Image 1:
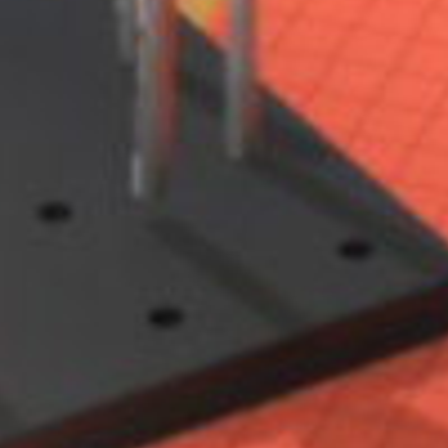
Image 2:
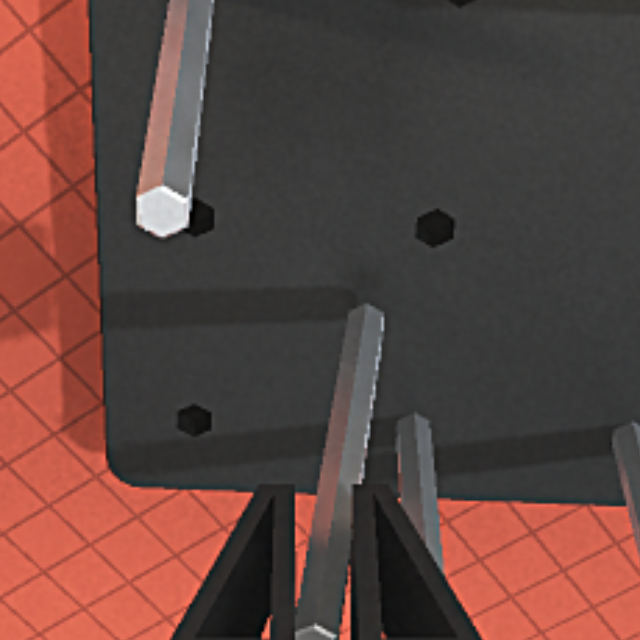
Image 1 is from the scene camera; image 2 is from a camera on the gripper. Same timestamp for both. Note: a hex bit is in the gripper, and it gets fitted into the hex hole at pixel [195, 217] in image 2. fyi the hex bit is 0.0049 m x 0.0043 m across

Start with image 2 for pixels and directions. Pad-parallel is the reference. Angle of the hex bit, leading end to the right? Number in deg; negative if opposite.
6
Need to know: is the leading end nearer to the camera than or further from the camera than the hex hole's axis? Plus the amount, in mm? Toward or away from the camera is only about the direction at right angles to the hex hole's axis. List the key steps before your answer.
Image 2: leading end at [366, 319], hex hole at [195, 217]
Image 1: leading end at [150, 190], hex hole at [165, 317]
Let g be the gap along the axis, d the offset away from image 2's camera, and s the offset to the right in image 2
s ≈ 21.1 mm
In image 2 it looks 9.5 mm out along the axis: 0.48 g + 0.87 d - 0.1 s = 9.5
In image 1 it looks 17.0 mm out along the axis: 0.82 g + 0.3 d + 0.49 s = 17.0
Solving: g = 4.1 mm, d = 11.1 mm
Answer: further, 11.1 mm
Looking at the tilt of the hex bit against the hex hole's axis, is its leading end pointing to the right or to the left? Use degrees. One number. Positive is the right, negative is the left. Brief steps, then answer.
Leading end at [366, 319]
50 mm back along its center line: [325, 576]
If it were straight, that would be at [379, 585]
The difference has a component of 54.4 px to the left
At about 10.03 px/mm, that's 54.4 / 10.03 = 5.4 mm
Its tail end leans asin(5.4 / 50) = 6° that way, so its leading end points to the right
Answer: 6
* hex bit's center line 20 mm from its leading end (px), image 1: [155, 72]
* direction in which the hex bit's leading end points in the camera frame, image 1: [-0.03, 0.73, 0.69]
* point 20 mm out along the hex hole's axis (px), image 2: [185, 305]
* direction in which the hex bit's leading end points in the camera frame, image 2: [0.11, -0.63, 0.77]
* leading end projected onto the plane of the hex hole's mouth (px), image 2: [365, 301]
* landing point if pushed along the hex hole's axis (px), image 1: [151, 216]
